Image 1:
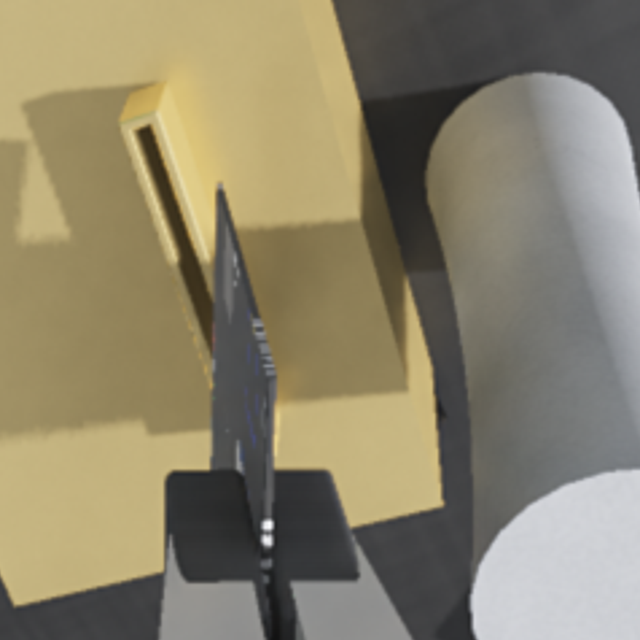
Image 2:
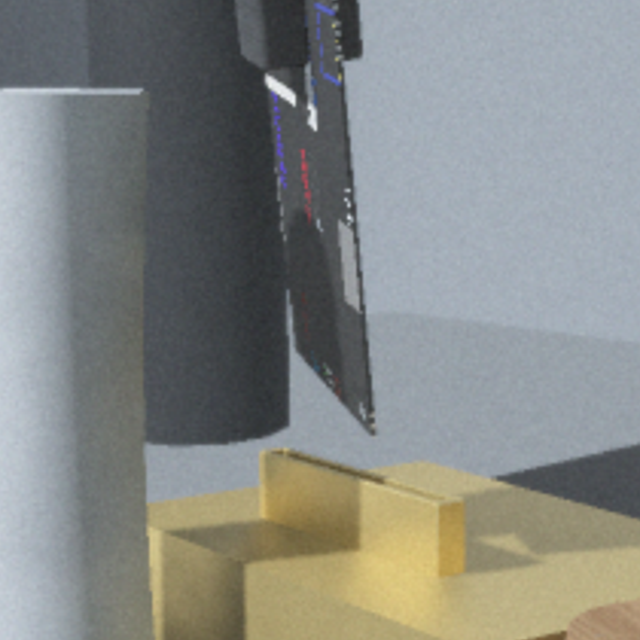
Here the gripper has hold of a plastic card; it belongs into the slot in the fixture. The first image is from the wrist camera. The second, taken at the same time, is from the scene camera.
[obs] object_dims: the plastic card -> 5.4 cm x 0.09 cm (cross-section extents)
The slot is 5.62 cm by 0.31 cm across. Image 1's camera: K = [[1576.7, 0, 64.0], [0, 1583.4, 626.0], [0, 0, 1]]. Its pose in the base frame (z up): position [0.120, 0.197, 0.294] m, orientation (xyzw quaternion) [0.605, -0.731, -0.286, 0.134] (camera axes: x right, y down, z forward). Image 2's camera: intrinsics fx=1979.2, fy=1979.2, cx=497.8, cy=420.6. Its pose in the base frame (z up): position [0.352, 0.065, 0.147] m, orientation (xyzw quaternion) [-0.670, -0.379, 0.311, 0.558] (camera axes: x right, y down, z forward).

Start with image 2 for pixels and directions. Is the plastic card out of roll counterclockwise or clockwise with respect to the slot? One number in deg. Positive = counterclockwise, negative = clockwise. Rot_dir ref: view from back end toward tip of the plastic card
-19
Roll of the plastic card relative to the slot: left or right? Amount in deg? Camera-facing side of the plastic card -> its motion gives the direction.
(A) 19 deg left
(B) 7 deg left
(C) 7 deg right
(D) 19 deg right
A
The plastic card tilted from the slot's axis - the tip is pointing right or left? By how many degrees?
right, 5 deg
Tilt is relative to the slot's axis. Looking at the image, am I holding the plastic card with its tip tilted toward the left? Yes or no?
No
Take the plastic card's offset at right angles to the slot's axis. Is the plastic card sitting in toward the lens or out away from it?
out
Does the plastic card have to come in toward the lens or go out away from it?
in
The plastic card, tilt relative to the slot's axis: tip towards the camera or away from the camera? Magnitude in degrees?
away, 10 deg
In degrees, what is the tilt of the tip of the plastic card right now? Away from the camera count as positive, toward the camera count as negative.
+10°
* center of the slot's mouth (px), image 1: (201, 300)
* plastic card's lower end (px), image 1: (215, 368)
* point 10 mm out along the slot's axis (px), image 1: (195, 328)
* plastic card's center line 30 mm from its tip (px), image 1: (227, 440)
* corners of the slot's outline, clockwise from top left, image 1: (130, 131), (151, 124), (264, 452), (245, 456)
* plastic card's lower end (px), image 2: (333, 391)
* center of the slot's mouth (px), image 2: (356, 473)
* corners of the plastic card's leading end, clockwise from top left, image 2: (296, 353), (301, 352), (374, 434), (369, 435)
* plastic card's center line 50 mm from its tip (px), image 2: (308, 132)
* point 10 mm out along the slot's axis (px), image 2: (356, 421)
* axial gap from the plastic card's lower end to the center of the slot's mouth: 15.3 mm
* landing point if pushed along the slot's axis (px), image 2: (334, 470)
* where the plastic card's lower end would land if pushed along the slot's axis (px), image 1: (222, 323)
